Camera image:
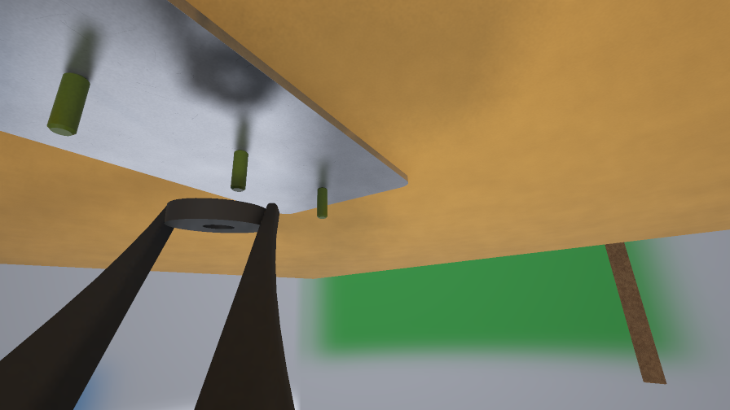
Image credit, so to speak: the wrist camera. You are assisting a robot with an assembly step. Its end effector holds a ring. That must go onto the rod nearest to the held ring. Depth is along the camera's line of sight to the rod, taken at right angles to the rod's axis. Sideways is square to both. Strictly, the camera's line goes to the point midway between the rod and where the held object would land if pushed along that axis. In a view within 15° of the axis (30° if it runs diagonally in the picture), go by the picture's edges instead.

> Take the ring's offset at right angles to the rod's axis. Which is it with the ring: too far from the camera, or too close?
Too close to the camera, 7 mm.
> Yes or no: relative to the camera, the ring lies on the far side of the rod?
No
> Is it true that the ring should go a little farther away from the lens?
Yes
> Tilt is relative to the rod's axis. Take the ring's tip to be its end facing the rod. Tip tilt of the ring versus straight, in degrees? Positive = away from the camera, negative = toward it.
-5°
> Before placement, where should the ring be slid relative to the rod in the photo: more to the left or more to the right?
It should be slid more to the right.
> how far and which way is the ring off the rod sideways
6 mm left
